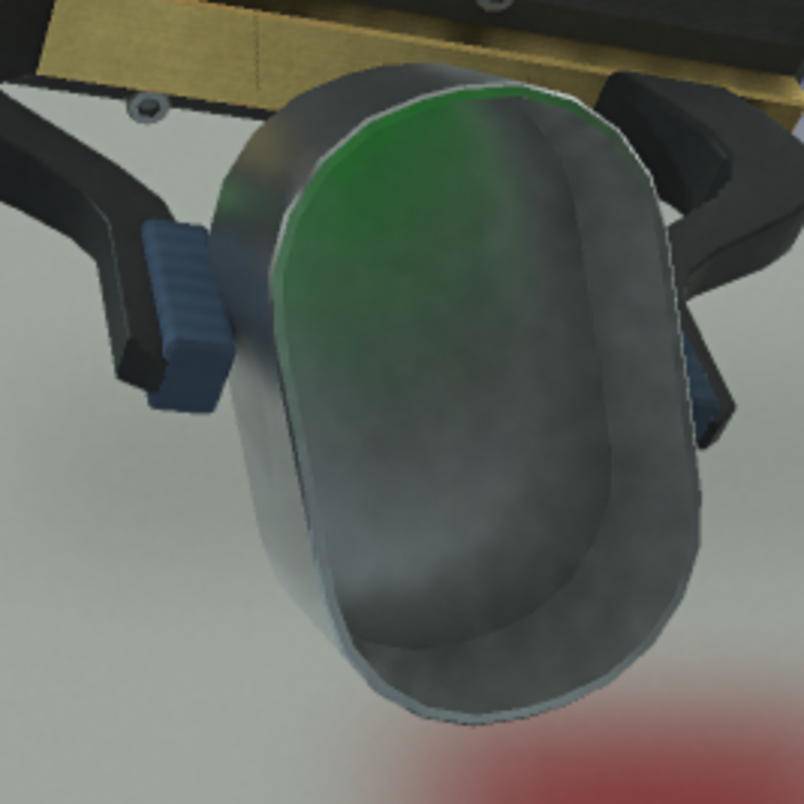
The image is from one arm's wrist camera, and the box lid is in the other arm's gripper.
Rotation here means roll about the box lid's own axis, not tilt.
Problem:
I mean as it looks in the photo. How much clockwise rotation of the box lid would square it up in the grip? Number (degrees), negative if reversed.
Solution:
21
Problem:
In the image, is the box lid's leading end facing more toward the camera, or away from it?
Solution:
Toward
